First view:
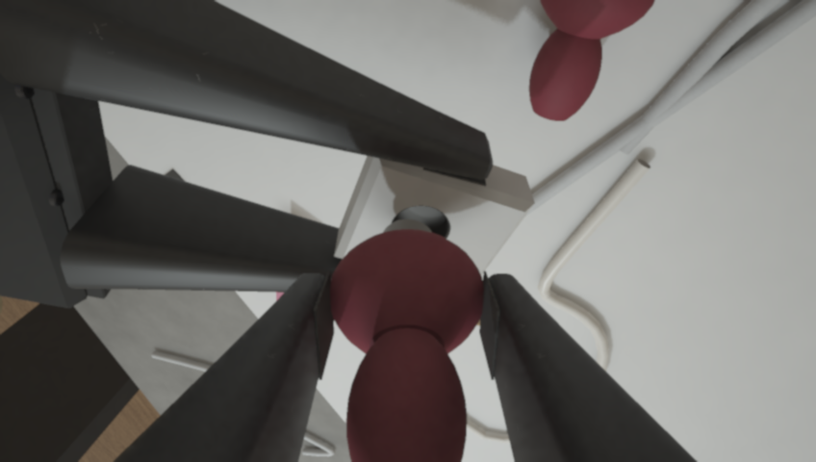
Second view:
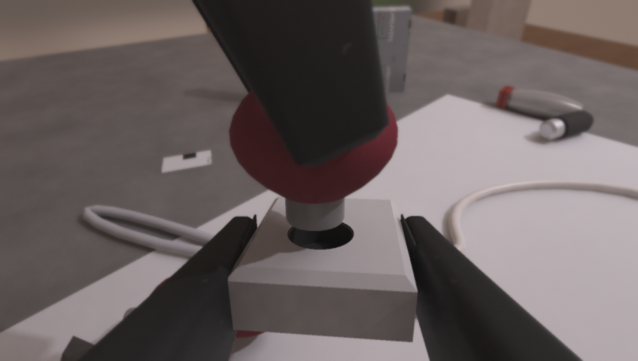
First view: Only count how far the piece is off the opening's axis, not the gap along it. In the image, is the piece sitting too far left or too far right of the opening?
Left
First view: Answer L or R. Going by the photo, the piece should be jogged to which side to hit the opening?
R
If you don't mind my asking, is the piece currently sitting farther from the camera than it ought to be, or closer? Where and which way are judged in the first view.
closer
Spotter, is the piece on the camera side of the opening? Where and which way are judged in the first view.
Yes
